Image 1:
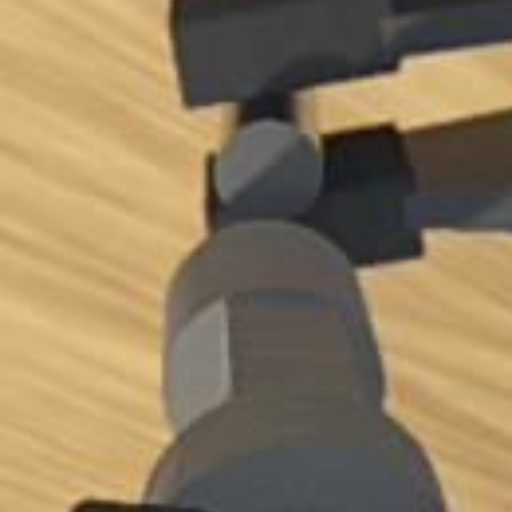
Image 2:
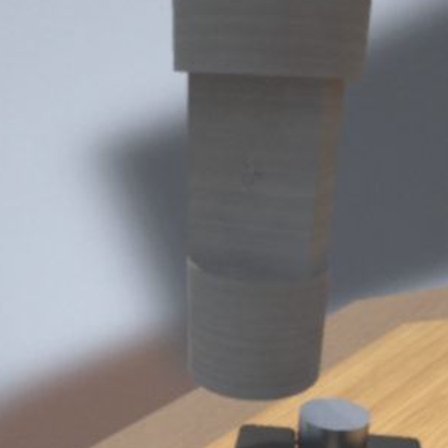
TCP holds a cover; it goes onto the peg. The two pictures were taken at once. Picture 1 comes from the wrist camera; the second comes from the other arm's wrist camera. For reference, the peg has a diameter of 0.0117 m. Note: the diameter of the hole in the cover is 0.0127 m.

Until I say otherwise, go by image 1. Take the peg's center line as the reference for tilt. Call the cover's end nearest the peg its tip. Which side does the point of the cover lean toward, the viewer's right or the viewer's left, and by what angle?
The viewer's left, 3°
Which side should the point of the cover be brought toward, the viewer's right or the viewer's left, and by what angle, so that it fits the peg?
The viewer's right, 3°
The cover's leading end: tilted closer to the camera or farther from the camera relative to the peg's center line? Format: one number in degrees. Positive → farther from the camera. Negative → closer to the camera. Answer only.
1
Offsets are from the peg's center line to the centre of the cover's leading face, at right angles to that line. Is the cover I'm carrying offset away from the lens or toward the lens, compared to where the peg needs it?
It's offset away from the lens.
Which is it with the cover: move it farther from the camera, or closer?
Move it closer to the camera, 14.2 mm.
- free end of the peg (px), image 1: x=268, y=173
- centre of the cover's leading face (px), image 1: x=263, y=314
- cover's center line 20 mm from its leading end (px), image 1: x=274, y=395
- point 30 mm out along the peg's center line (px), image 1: x=266, y=282
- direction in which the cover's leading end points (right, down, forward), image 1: [0.01, -0.42, 0.91]
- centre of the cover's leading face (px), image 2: x=253, y=369
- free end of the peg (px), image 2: x=334, y=413
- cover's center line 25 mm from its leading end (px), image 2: x=261, y=218
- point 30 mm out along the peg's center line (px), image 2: x=355, y=227
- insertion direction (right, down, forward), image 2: [-0.04, 0.92, 0.39]
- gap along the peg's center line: 5.4 mm
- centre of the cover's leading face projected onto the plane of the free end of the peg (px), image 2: x=252, y=398
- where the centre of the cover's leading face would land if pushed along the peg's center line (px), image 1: x=264, y=294
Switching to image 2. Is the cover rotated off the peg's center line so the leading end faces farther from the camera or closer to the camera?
farther
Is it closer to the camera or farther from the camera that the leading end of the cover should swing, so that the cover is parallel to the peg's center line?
closer
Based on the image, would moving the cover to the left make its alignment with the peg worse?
Yes
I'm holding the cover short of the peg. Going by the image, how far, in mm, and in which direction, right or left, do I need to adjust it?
13.9 mm, right
